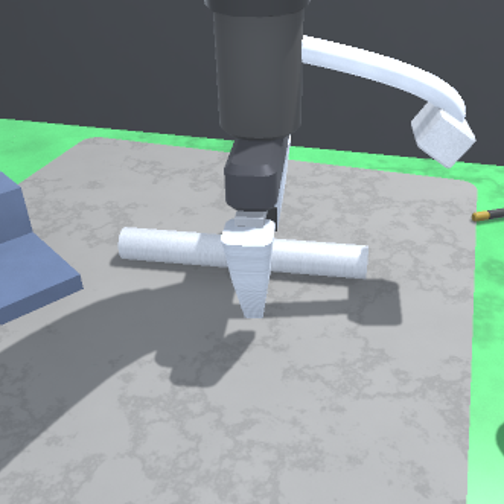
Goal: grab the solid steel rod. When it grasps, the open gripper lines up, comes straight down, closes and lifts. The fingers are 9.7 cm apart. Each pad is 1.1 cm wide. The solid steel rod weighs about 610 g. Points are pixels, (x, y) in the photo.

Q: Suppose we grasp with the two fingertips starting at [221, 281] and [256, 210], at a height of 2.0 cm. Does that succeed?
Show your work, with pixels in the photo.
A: Way in: clear.
The fingers overlap it by 0.3 cm from their tips.
They meet a corner or a slope.
That's too steep for friction to hold.
Answer: No.
